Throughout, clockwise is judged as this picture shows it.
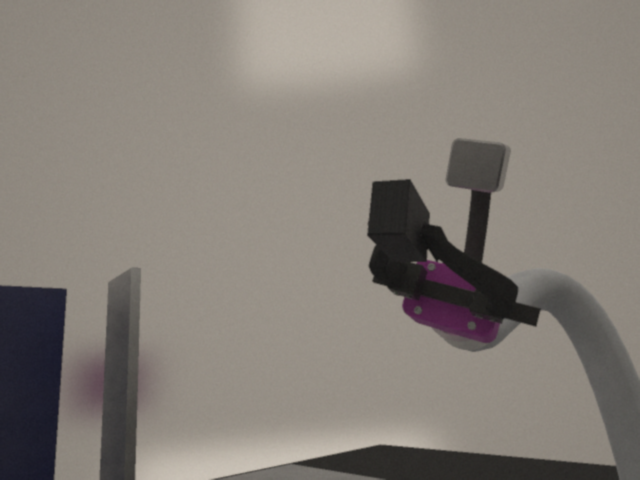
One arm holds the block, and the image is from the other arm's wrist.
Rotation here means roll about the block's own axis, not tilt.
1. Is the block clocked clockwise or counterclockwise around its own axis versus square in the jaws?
counterclockwise
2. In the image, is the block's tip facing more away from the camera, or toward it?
toward
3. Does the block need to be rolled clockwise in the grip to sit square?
yes
